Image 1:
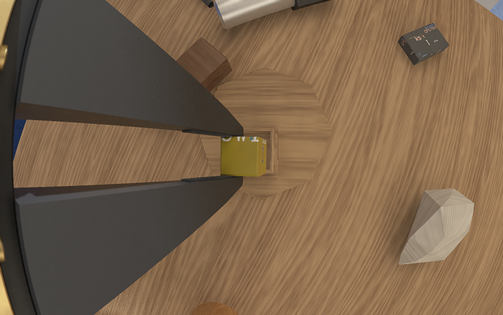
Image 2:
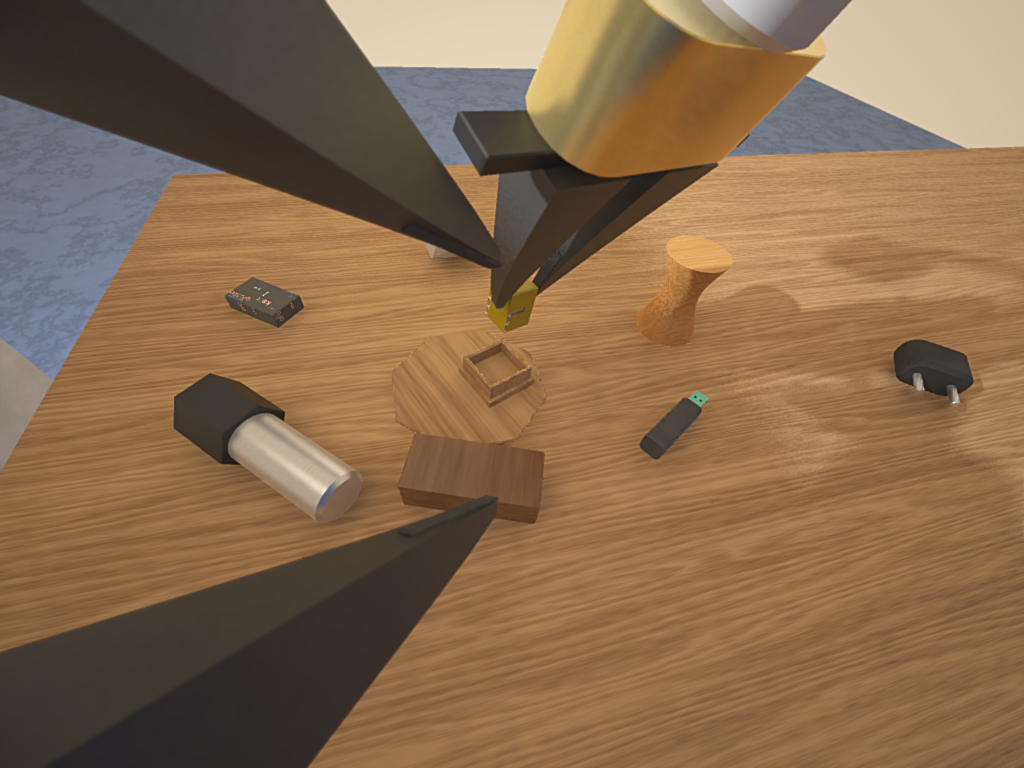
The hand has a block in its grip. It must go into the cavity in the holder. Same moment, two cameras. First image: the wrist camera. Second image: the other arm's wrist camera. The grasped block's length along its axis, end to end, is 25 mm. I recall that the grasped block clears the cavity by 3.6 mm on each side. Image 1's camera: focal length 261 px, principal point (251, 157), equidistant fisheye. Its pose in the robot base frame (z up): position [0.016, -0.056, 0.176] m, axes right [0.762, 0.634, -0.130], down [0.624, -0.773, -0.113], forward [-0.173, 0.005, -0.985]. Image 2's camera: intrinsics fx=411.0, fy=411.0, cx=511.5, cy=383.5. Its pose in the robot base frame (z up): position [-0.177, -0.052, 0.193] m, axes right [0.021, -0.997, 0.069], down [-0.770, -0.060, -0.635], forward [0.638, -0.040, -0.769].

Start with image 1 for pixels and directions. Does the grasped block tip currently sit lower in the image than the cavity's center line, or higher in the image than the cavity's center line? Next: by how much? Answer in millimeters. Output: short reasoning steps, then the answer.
Leading end at (250, 156), cavity at (250, 149)
Gap along the axis ≈ 25.7 mm
Pushed straight in, it lands at (256, 161)
Its miss has a component of 12.0 px toward the bottom of the picture
Scale that way ≈ 1.61 px/mm
Offset = 12.0 / 1.61 = 7.5 mm
So: 7.5 mm lower
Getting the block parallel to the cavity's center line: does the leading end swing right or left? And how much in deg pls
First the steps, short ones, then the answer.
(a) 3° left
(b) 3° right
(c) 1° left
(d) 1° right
Leading end at (250, 156)
20 mm back along its center line: (241, 156)
If it were straight, that would be at (244, 151)
The difference has a component of 2.6 px left
At about 2.23 px/mm, that's 2.6 / 2.23 = 1.2 mm
Its upper end leans asin(1.2 / 20) = 3° that way, so its leading end points right
So: a
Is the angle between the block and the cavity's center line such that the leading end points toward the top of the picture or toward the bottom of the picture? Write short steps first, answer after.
Leading end at (250, 156)
20 mm back along its center line: (241, 156)
If it were straight, that would be at (244, 151)
The difference has a component of 5.1 px toward the bottom of the picture
At about 2.25 px/mm, that's 5.1 / 2.25 = 2.3 mm
Its upper end leans asin(2.3 / 20) = 7° that way, so its leading end points toward the top of the picture
So: Up
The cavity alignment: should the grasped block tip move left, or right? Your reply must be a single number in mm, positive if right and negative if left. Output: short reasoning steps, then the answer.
Leading end at (250, 156), cavity at (250, 149)
Gap along the axis ≈ 25.7 mm
Pushed straight in, it lands at (256, 161)
Its miss has a component of 5.2 px right
Scale that way ≈ 1.61 px/mm
Offset = 5.2 / 1.61 = 3.2 mm
So: -3.2
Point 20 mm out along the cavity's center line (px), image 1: (245, 144)
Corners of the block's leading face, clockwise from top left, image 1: (236, 141), (265, 141), (264, 171), (235, 171)
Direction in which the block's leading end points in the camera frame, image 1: [0.19, 0.00, 0.98]
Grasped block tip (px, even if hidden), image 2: (506, 320)
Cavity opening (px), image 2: (497, 361)
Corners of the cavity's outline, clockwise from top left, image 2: (468, 357), (501, 341), (526, 366), (492, 383)
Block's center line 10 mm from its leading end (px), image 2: (509, 305)
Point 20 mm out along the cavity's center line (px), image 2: (498, 336)
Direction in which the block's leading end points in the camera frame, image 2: [-0.19, 0.64, 0.74]
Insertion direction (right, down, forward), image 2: [-0.07, 0.64, 0.77]
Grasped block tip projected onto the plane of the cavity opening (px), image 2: (503, 353)
